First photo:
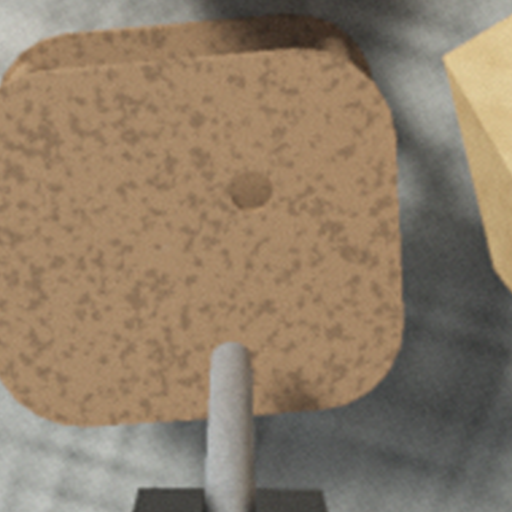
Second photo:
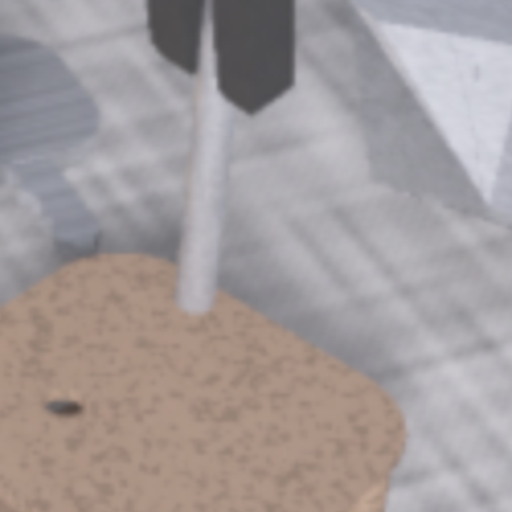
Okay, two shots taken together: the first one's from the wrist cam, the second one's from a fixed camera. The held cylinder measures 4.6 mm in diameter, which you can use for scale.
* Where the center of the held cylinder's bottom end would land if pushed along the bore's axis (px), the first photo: [232, 334]
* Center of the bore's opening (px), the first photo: [252, 192]
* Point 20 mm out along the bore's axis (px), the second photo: [75, 261]
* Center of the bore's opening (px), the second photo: [64, 402]
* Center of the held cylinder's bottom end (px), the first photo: [231, 360]
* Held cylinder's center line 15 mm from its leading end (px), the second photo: [205, 194]
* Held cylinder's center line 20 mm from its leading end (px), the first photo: [230, 447]
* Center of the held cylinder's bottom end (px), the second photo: [194, 300]
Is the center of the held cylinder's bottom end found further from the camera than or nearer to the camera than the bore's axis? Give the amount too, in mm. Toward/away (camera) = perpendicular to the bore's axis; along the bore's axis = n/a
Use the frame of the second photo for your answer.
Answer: Further, 11.2 mm
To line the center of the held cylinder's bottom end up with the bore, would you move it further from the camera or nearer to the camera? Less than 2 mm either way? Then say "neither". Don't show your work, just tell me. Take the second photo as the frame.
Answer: Nearer
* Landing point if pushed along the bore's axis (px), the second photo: [189, 348]
